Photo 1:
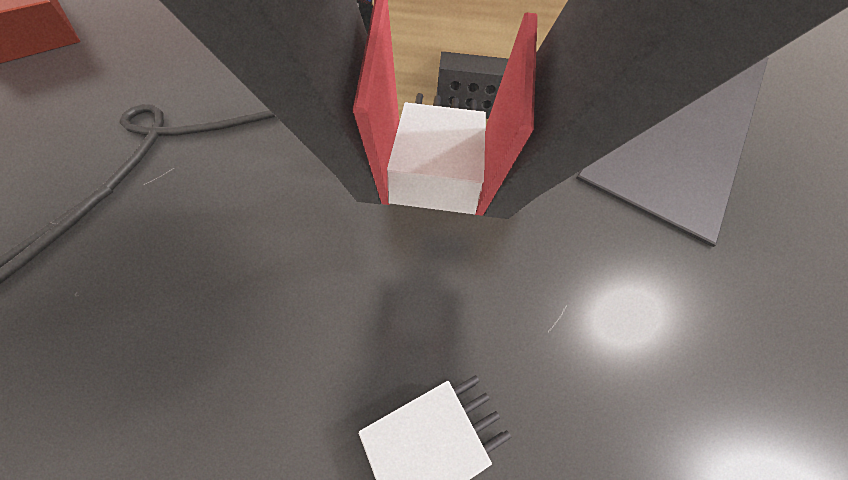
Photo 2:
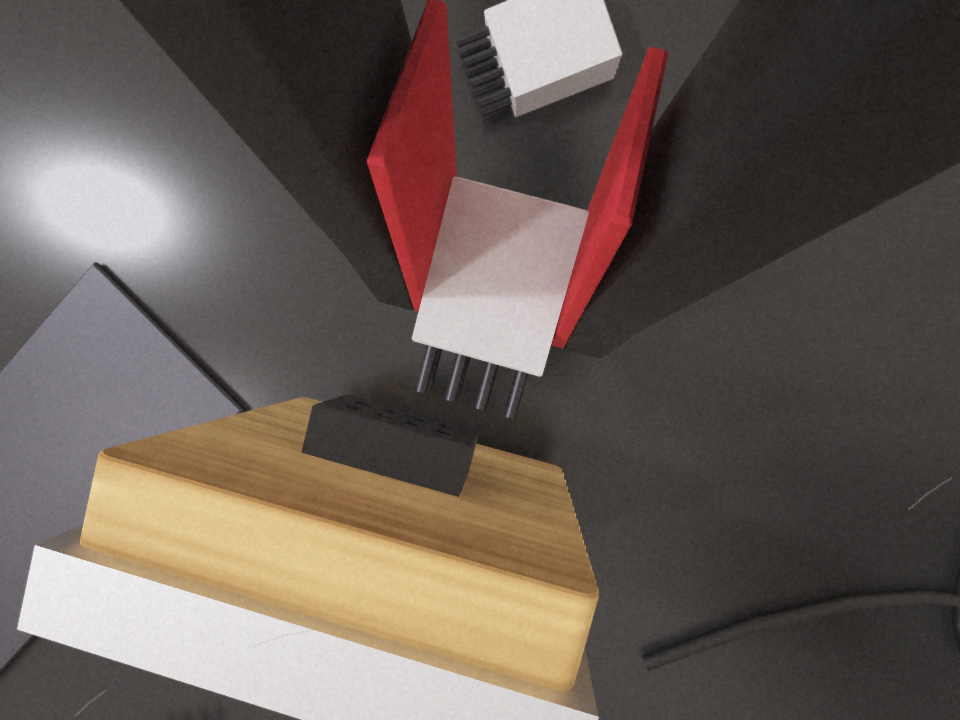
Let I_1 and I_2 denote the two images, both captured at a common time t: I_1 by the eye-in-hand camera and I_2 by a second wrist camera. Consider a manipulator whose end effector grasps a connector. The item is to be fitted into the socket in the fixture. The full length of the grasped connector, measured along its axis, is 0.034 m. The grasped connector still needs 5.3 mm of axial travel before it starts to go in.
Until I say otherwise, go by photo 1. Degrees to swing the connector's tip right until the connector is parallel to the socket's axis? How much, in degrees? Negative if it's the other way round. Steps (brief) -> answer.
Tip at (445, 107)
30 mm back along its center line: (434, 180)
If it were straight, that would be at (436, 186)
The difference has a component of 1.7 px left
At about 4.17 px/mm, that's 1.7 / 4.17 = 0.4 mm
Its back end leans asin(0.4 / 30) = 1° that way, so its tip points right
Answer: -1

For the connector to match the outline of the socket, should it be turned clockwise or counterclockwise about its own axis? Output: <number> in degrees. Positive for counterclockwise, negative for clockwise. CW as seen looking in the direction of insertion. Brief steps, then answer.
Across its tip, its midline runs from (416, 103) to (474, 110)
Matched to the socket, that would run from (416, 103) to (474, 110)
So it's rolled about 0°
Answer: 0

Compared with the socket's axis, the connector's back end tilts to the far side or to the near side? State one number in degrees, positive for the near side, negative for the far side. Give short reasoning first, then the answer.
Tip at (445, 107)
30 mm back along its center line: (434, 180)
If it were straight, that would be at (436, 186)
The difference has a component of 5.1 px to the near side
At about 2.77 px/mm, that's 5.1 / 2.77 = 1.8 mm
Its back end leans asin(1.8 / 30) = 3° that way, so its tip points to the far side
Answer: 3
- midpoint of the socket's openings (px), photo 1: (480, 96)
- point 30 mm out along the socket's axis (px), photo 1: (478, 171)
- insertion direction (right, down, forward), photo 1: [0.11, -0.83, 0.55]
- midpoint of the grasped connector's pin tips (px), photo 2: (466, 401)
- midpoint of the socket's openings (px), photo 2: (402, 417)
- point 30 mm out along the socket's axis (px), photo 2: (446, 244)
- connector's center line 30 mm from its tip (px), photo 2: (514, 226)
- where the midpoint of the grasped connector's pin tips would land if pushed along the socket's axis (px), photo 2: (458, 431)
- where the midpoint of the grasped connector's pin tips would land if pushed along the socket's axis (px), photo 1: (446, 95)
